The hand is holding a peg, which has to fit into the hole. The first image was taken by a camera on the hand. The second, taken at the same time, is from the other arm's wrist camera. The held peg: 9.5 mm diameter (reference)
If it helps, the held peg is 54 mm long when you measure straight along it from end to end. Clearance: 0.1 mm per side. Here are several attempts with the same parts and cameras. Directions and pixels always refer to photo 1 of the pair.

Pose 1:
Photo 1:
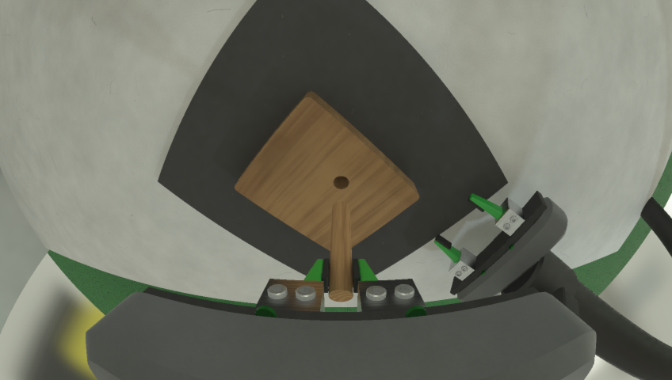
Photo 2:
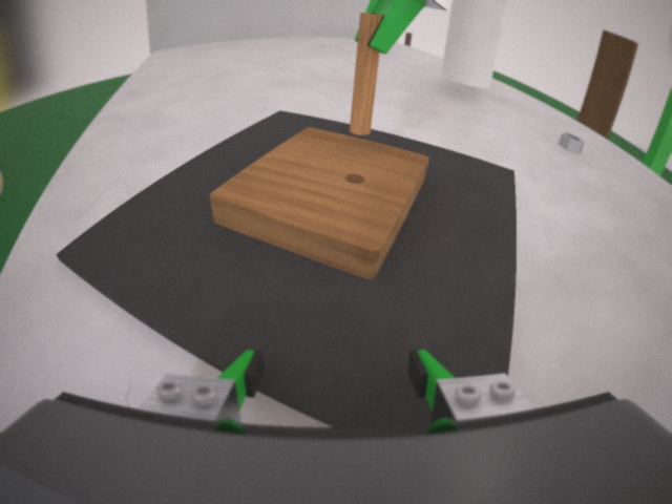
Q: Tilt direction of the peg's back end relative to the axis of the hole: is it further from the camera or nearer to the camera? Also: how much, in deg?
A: 0°
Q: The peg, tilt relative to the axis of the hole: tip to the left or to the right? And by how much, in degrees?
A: 0°
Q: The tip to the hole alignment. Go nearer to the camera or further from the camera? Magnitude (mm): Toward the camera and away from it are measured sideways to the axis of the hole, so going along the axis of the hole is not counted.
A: 0.0 mm
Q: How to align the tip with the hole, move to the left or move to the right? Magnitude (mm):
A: 0.0 mm
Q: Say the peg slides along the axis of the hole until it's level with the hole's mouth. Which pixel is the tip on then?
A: (341, 182)

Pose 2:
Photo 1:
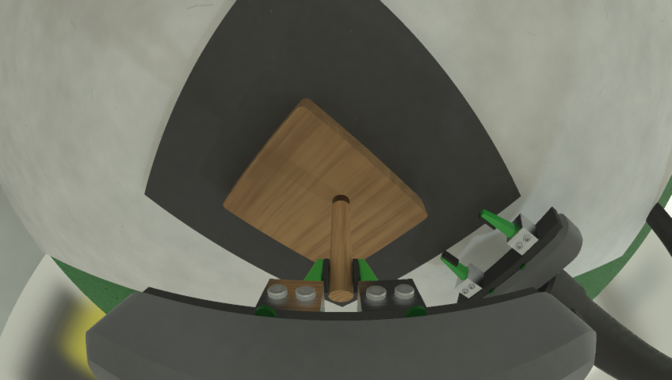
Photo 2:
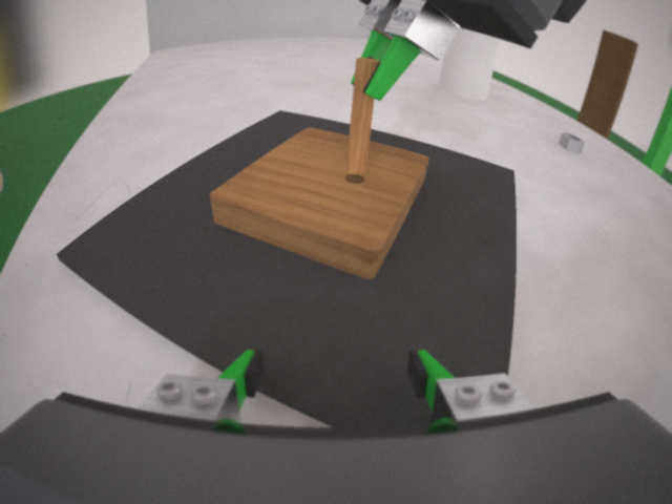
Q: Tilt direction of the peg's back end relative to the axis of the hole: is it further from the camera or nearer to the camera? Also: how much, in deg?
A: 0°
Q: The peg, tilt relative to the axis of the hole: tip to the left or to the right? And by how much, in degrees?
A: 0°
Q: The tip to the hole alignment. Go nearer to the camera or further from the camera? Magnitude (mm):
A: 0.0 mm
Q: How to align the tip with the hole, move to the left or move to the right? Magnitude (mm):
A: 0.0 mm
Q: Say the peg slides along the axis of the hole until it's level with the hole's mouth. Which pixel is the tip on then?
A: (340, 201)

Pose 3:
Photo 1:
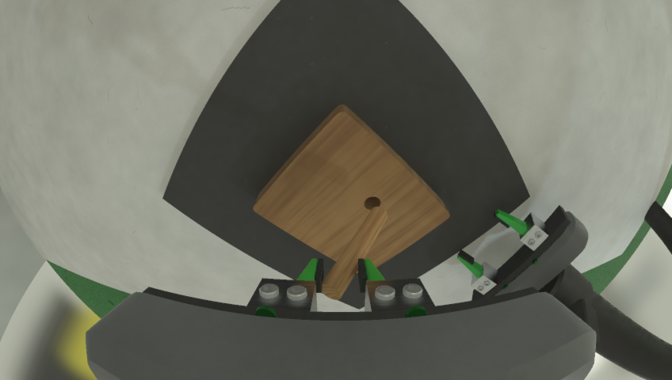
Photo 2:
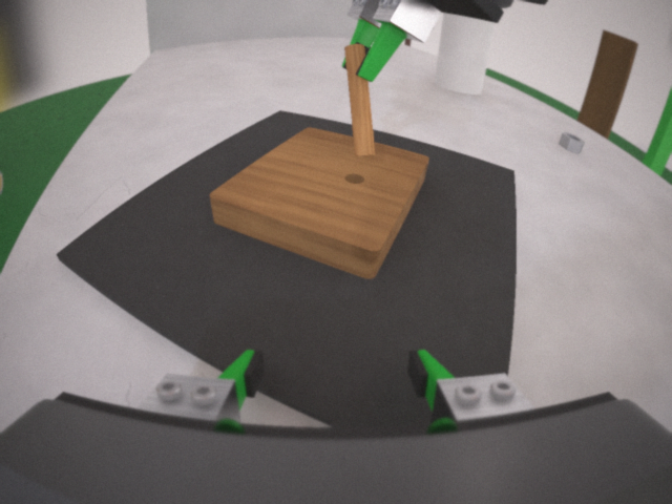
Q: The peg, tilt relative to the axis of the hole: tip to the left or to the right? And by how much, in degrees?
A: 27° right
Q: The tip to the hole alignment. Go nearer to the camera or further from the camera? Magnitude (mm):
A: 2.5 mm further
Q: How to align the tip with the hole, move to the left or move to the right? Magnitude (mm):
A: 2.6 mm left
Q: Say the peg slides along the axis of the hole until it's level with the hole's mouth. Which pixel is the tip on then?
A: (376, 199)

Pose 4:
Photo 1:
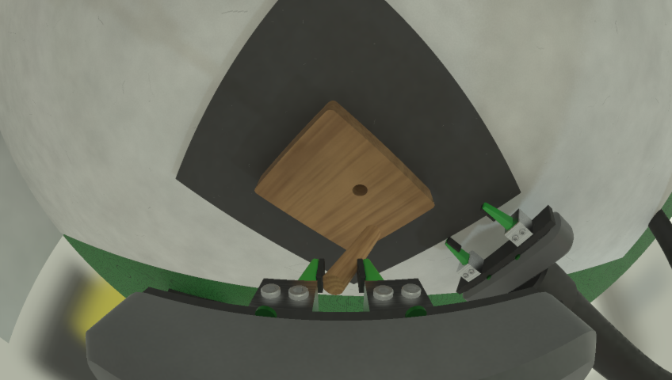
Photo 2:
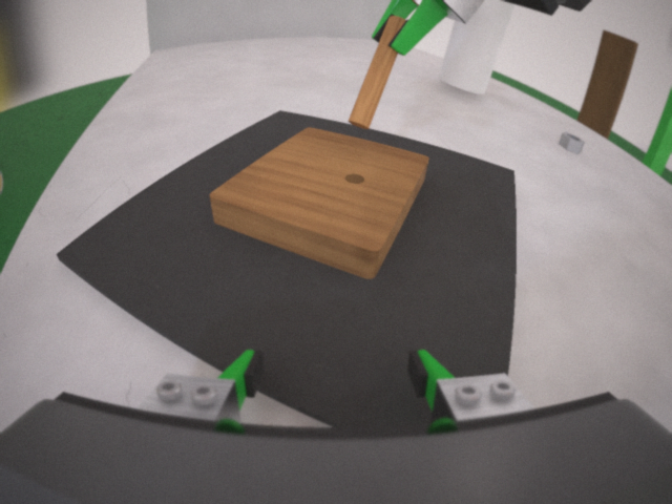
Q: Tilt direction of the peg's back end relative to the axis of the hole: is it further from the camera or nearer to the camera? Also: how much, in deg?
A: 28° nearer
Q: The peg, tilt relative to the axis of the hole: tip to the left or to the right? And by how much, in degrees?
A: 17° right
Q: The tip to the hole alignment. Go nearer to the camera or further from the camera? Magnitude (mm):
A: 4.9 mm nearer
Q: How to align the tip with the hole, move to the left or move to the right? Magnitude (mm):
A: 6.9 mm left
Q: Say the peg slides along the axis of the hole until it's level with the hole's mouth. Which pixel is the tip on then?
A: (370, 195)

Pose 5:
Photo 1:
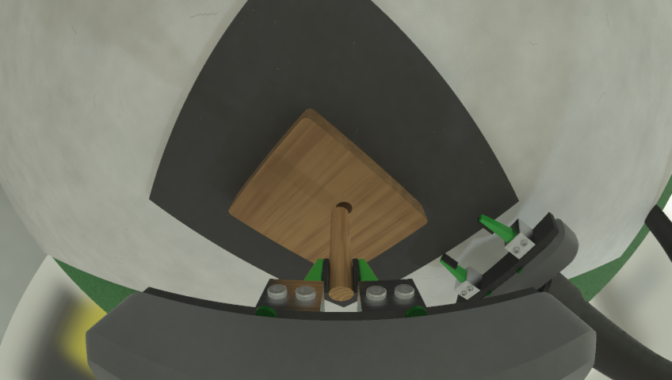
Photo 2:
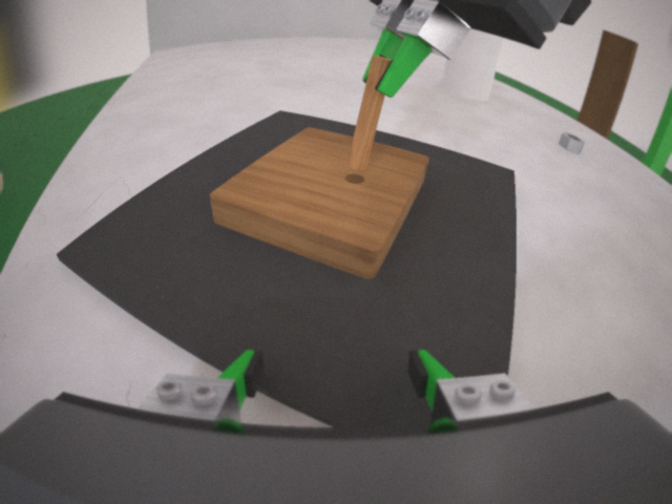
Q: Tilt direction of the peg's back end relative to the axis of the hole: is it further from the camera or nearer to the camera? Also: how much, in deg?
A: 7° nearer
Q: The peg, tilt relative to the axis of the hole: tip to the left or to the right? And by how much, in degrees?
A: 1° left
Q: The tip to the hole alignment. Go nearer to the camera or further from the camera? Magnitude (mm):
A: 1.3 mm further
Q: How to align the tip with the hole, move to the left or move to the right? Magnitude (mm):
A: 2.3 mm right
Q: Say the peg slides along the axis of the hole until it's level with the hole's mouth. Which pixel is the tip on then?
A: (339, 206)
